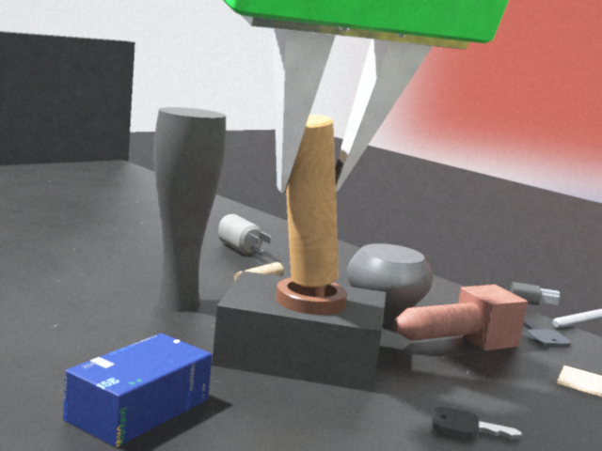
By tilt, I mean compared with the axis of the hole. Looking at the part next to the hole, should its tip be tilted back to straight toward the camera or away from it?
Its tip should be tilted back toward the camera.

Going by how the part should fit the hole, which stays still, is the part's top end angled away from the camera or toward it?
The top end is angled 5 degrees toward the camera.

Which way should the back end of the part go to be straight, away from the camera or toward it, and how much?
Away from the camera, 5 degrees.

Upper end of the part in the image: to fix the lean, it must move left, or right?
right
